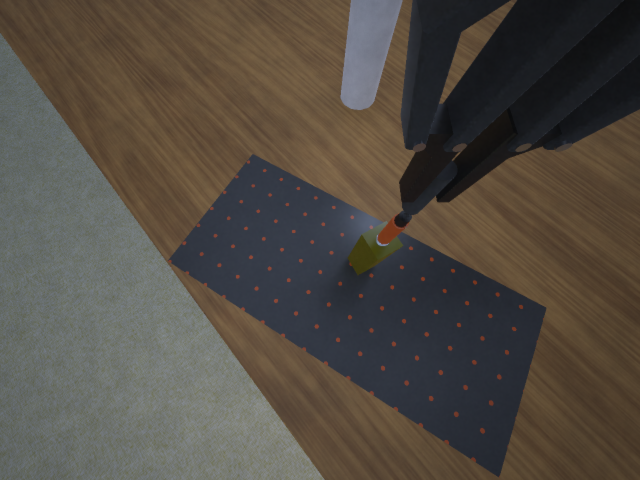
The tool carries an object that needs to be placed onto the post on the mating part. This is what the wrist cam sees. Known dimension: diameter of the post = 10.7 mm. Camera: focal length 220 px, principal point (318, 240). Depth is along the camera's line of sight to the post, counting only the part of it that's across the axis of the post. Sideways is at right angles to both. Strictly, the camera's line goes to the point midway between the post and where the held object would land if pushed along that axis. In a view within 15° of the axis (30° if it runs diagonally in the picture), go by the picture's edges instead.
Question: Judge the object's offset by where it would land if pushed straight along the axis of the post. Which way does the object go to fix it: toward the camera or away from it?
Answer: Toward the camera, 1 mm.
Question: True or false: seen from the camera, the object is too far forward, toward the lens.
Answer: False
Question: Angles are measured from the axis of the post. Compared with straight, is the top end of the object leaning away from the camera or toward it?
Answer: Toward
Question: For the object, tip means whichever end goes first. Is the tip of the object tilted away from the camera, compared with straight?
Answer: Yes
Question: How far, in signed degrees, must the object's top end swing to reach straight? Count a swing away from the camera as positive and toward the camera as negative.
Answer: +2°
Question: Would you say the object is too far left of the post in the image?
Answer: Yes
